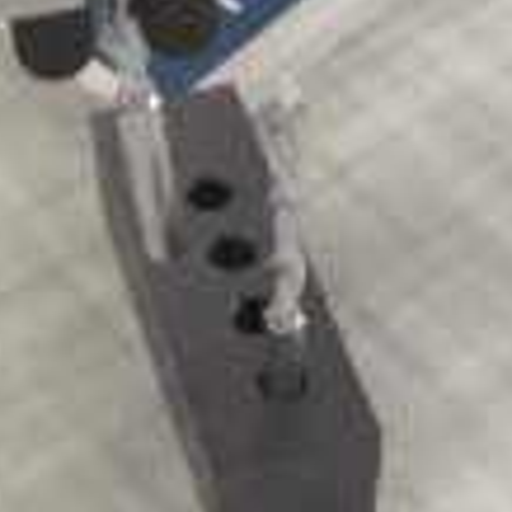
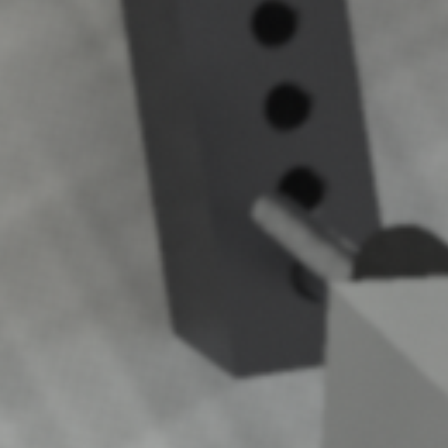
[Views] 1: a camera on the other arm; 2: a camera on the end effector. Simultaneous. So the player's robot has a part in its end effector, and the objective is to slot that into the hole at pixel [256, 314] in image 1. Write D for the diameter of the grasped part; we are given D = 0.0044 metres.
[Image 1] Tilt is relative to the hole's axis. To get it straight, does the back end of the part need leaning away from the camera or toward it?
Away from the camera

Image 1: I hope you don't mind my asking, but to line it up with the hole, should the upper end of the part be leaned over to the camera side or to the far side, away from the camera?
Far side

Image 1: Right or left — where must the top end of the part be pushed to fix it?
It must be pushed to the right.

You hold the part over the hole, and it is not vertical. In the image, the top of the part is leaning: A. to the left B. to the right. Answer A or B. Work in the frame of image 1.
A

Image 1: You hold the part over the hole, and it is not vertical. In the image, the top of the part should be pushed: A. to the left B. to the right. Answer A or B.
B

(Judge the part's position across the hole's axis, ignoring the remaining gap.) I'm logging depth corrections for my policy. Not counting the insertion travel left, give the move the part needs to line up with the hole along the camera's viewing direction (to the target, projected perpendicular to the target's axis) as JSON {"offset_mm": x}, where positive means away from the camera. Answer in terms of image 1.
{"offset_mm": 1}

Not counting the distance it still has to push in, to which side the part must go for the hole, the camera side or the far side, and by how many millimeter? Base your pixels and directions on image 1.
To the far side, 1 mm.

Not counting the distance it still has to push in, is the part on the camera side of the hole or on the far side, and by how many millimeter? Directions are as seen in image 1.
On the camera side, 1 mm.

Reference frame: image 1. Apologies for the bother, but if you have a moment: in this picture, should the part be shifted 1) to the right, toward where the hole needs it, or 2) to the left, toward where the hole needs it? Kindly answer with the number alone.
1

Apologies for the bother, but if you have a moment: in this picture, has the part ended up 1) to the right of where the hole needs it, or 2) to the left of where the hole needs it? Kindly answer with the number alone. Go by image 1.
2
